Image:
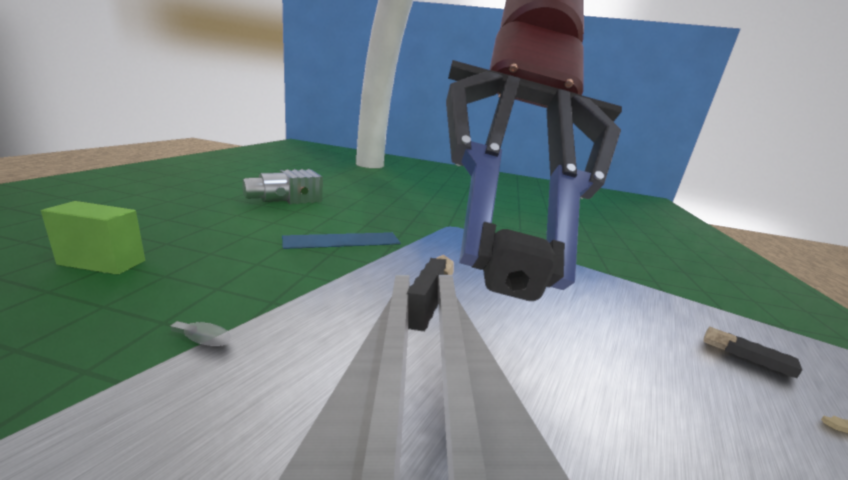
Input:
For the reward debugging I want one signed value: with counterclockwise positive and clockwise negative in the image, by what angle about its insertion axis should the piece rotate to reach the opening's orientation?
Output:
-14.1°
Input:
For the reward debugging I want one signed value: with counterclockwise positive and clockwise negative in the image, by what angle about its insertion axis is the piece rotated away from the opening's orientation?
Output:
14.1°
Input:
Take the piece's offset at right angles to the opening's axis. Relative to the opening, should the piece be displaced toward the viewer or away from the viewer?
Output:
Away from the viewer
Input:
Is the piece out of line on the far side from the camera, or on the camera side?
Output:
On the camera side, 11.5 mm.
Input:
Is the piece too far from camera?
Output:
No
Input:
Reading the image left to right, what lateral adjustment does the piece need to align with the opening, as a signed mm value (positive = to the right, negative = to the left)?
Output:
+30.3 mm
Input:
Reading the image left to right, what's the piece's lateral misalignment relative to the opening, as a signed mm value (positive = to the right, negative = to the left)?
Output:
-30.3 mm
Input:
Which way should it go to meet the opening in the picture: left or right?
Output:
Right
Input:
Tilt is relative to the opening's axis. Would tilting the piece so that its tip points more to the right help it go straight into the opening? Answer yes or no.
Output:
no
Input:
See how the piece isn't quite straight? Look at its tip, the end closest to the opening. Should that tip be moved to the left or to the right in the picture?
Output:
Left
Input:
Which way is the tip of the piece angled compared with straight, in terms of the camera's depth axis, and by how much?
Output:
Away from the camera, 8.9°
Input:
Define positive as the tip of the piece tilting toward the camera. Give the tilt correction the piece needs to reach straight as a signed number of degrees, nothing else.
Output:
8.9
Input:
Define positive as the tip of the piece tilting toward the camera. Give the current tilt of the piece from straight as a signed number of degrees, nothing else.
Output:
-8.9
